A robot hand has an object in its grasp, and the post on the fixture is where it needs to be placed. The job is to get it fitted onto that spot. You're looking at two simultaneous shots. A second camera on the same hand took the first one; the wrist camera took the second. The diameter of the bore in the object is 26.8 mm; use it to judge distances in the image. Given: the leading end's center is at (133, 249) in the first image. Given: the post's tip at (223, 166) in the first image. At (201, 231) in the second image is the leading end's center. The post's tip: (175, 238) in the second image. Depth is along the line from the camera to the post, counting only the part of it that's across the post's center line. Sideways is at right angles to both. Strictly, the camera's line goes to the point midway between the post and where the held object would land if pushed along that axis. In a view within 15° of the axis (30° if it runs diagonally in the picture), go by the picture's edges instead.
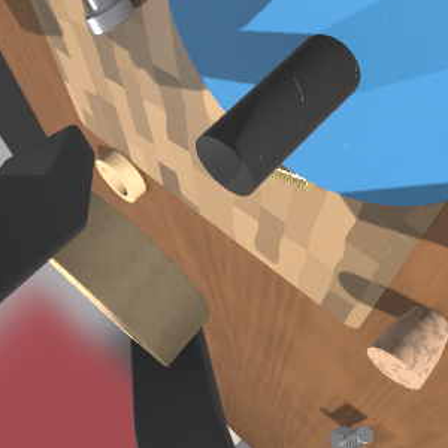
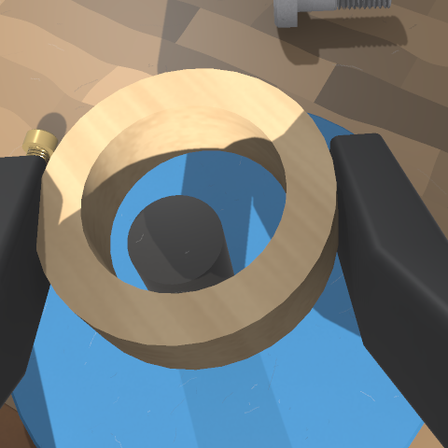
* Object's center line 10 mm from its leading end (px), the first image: (98, 287)
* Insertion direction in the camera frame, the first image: [0.70, -0.67, 0.25]
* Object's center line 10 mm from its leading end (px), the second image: (186, 200)
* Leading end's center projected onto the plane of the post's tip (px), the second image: (225, 305)
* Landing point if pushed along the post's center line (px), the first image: (247, 141)
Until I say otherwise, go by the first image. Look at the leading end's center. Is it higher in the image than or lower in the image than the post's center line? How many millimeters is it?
0.4 mm higher
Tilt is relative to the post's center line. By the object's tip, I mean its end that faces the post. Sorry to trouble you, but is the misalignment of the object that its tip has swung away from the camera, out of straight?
No
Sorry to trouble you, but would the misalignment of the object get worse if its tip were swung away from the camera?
No
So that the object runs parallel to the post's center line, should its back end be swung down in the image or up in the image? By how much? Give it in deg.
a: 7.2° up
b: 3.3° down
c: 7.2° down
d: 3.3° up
d
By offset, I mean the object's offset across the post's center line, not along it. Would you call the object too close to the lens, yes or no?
Yes
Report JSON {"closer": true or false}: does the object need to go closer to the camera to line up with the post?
{"closer": false}
